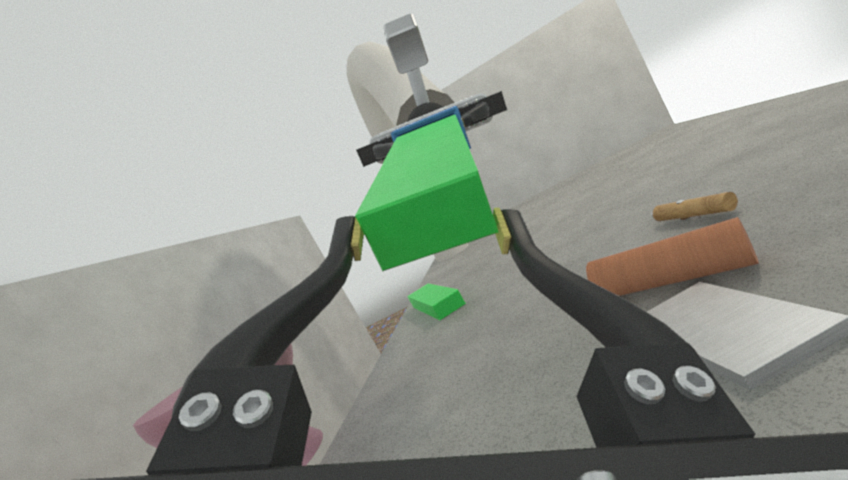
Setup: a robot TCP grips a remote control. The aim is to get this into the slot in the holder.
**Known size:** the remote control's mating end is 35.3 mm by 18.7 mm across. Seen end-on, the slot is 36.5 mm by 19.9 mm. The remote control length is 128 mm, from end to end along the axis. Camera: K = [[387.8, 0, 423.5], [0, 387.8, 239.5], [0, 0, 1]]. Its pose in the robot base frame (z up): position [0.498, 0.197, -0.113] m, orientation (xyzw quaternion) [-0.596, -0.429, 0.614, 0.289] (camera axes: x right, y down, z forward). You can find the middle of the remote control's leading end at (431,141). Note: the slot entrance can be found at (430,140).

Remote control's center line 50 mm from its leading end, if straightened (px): (430,151)

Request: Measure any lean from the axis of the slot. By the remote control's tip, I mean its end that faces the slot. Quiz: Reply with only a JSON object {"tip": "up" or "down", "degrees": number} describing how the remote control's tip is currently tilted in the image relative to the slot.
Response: {"tip": "up", "degrees": 5}

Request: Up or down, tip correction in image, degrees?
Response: Down 5°

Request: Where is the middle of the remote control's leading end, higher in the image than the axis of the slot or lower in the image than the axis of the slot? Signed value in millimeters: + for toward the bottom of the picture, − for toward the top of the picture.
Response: 0

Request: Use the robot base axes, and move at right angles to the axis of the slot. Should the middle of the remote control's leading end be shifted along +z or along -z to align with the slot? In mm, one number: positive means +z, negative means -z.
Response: 0

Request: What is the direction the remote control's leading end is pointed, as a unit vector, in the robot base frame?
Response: [-0.96, 0.05, 0.27]

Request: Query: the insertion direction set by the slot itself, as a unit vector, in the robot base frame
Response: [-0.98, 0.00, 0.20]
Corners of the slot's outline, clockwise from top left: (396,135), (453,112), (465,145), (409,167)

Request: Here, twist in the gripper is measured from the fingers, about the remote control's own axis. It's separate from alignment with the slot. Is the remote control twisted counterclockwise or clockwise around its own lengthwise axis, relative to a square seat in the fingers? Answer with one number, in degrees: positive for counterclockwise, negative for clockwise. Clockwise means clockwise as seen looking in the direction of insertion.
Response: 20

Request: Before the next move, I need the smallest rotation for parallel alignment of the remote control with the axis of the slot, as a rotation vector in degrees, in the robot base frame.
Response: [1, -4, 3]

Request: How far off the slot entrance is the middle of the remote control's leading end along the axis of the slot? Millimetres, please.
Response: Can't tell exactly when looking along the axis: roughly 6 to 31 mm. A side view would settle it.
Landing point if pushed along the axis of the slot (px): (431,140)
